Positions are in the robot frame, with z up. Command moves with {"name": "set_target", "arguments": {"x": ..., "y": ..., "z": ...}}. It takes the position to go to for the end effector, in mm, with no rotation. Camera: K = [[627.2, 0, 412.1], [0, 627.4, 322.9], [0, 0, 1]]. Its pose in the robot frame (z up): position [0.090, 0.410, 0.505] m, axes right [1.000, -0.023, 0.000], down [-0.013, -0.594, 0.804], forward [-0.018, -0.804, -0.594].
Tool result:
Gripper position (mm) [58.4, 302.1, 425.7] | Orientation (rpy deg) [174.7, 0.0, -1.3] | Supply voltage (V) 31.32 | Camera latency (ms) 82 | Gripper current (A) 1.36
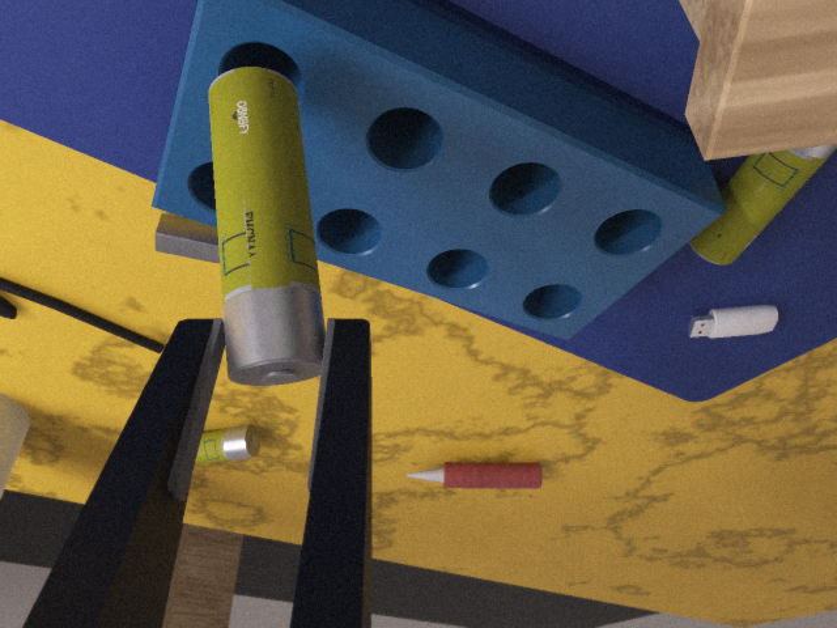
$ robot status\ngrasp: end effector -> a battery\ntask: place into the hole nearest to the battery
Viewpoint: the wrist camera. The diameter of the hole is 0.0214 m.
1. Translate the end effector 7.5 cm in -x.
{"name": "set_target", "arguments": {"x": -16.6, "y": 302.1, "z": 425.7}}

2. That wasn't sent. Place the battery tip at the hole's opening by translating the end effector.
{"name": "set_target", "arguments": {"x": 57.2, "y": 296.0, "z": 410.5}}
